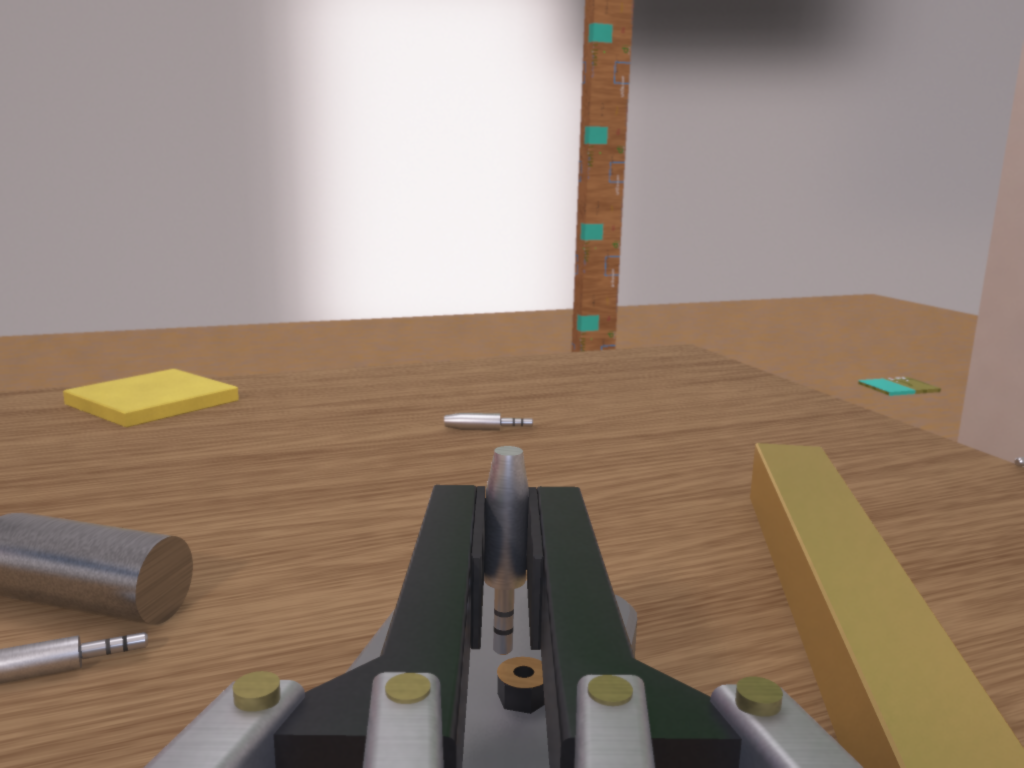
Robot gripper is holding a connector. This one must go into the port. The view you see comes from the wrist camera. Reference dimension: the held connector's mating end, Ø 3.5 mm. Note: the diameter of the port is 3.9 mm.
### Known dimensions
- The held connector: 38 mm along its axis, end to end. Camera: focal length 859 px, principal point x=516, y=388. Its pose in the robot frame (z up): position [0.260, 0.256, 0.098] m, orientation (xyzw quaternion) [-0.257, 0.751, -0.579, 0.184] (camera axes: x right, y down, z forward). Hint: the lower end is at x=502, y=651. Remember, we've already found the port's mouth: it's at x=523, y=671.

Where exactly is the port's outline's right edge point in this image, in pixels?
x=534, y=672

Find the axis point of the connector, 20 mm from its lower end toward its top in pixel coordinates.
x=505, y=547

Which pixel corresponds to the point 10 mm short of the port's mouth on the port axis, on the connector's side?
x=525, y=623

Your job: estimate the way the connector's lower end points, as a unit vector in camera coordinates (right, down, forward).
[-0.03, 0.96, 0.27]

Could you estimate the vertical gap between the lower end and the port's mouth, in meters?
0.0066 m

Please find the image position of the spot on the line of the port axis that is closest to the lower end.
x=524, y=640

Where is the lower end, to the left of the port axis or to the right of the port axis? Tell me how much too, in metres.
Left, 0.0039 m

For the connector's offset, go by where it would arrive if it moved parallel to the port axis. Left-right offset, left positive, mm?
3.9 mm

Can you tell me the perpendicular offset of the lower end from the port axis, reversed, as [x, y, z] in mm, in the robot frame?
[-0.9, -5.3, 0.0]

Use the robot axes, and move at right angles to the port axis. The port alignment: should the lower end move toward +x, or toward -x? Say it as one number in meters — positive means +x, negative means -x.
-0.0009

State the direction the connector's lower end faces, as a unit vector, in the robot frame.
[0.01, 0.00, -1.00]

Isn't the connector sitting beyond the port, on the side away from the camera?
No

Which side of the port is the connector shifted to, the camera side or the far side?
The camera side, 3.8 mm.

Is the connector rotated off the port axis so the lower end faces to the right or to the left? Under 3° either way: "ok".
ok
